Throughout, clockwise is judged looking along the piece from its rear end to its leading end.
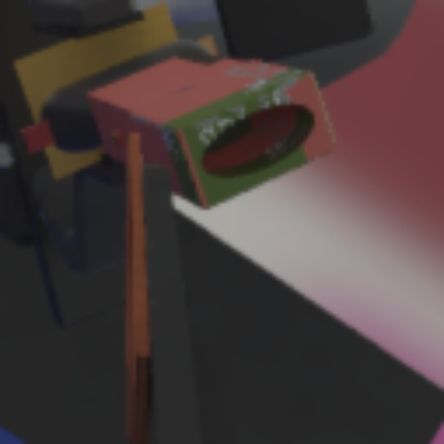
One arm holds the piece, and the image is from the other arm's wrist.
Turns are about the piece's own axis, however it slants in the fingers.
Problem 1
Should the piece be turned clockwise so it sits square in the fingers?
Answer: No
